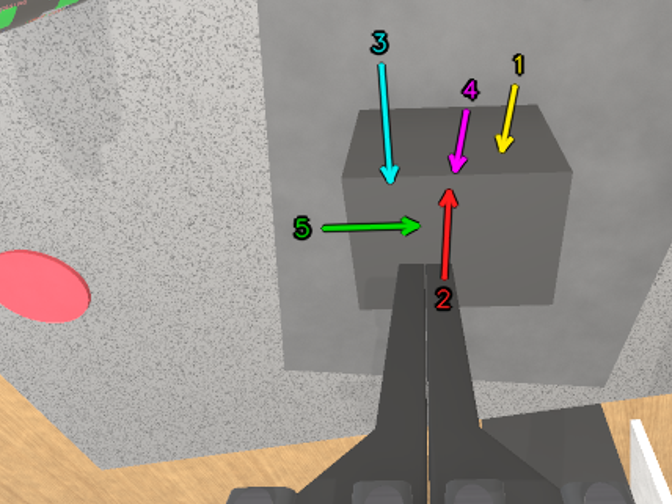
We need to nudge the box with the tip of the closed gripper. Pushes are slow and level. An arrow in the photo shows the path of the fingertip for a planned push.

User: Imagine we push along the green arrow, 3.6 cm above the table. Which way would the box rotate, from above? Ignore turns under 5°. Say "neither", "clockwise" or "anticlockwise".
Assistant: anticlockwise
